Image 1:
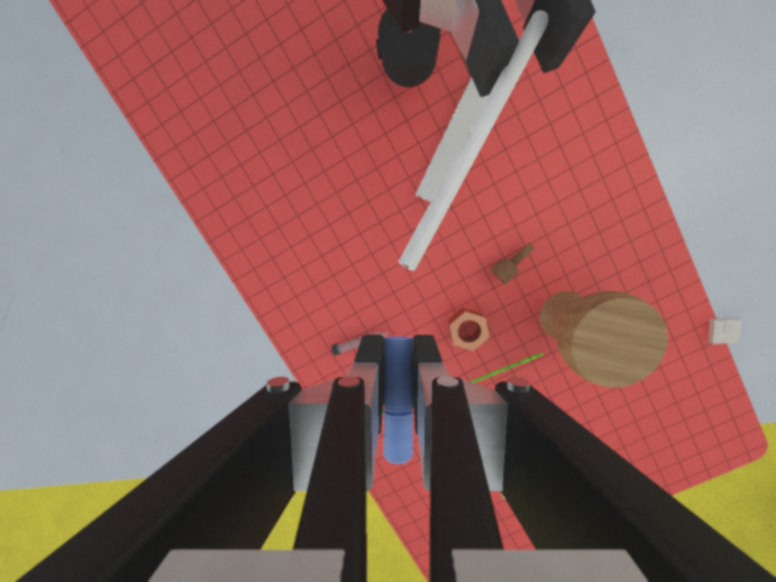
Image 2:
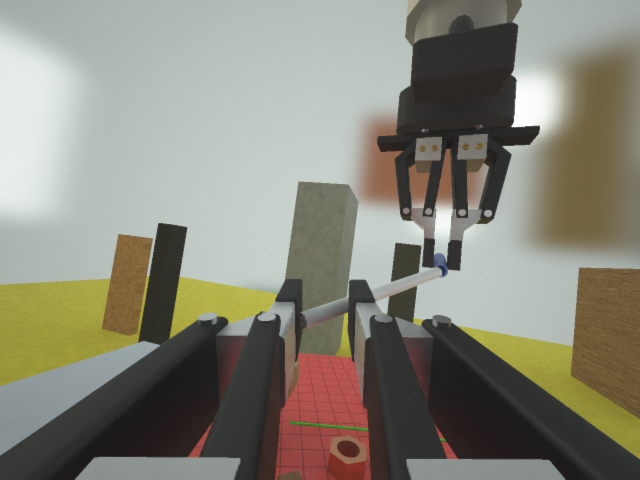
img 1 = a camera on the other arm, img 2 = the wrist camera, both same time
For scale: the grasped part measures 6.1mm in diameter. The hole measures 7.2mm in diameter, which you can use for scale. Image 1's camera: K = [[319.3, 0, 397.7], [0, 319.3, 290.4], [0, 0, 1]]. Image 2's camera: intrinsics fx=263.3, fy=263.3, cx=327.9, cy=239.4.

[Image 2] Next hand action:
Tilt the grasped part's rear end 28.4 degrees right, pivoting on its tip. Move the grasped part 3 mm right and 5 mm toward the bottom of the picture. Then slide it straight in.
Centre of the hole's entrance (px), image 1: [398, 337]
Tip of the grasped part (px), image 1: [406, 266]
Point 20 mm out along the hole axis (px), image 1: [398, 278]
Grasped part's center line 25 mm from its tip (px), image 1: [442, 200]
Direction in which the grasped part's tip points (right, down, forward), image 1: [-0.48, 0.88, -0.07]
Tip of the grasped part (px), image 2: [437, 272]
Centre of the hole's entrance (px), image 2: [440, 270]
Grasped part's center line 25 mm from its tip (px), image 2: [414, 280]
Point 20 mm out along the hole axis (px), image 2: [441, 279]
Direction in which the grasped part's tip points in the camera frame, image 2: [0.76, -0.10, 0.64]
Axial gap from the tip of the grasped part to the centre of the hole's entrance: 24 mm
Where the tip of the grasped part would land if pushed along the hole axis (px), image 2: [436, 263]
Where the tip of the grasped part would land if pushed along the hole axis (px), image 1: [406, 338]
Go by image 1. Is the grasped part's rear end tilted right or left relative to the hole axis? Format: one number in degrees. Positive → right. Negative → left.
28.4
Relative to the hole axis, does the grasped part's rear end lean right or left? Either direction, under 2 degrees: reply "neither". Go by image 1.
Right
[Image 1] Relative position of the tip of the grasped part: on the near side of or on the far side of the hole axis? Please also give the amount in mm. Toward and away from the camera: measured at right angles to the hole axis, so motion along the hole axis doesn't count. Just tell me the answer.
Near side, 5 mm
